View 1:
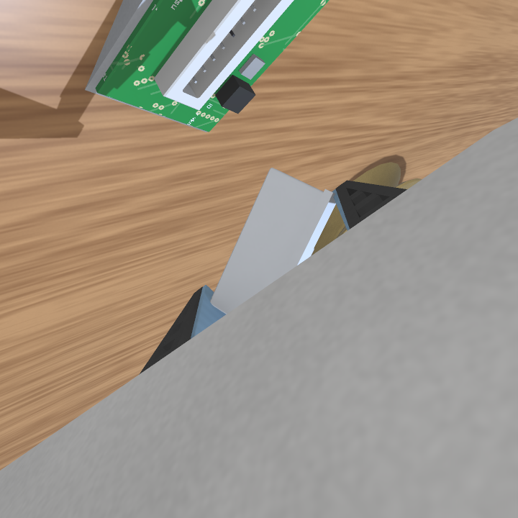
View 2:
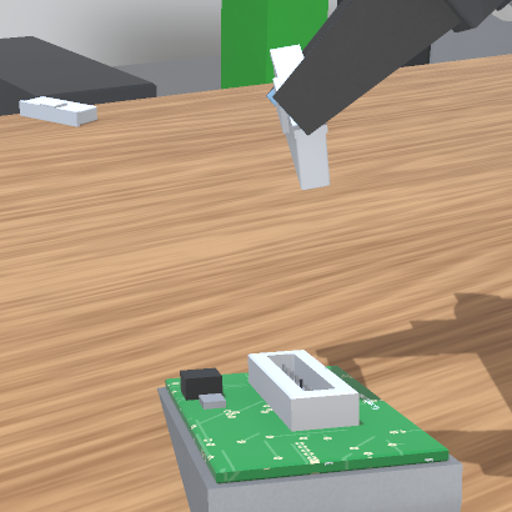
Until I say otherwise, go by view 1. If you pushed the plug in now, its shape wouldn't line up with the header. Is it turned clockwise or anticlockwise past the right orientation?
It's turned clockwise past it.
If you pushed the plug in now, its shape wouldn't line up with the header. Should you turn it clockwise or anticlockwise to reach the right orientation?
Turn it anticlockwise.
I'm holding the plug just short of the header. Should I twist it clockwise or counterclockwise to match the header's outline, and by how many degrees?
Counterclockwise, 7 degrees.
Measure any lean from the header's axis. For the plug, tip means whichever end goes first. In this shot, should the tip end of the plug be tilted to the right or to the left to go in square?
It should be tilted to the right.
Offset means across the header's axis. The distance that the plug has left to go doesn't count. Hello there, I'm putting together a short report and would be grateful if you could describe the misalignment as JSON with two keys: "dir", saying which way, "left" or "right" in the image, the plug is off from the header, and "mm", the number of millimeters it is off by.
{"dir": "left", "mm": 21.5}
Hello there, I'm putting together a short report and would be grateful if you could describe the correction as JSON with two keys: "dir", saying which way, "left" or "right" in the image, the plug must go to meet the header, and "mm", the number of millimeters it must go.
{"dir": "right", "mm": 21.5}
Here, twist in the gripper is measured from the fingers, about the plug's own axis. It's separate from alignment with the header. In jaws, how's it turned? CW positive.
-2°
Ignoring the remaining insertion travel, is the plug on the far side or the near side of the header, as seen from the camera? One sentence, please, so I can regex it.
It is on the far side.
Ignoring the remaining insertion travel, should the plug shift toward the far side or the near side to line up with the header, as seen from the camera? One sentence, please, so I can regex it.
It should shift toward the near side.
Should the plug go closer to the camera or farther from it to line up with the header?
Closer
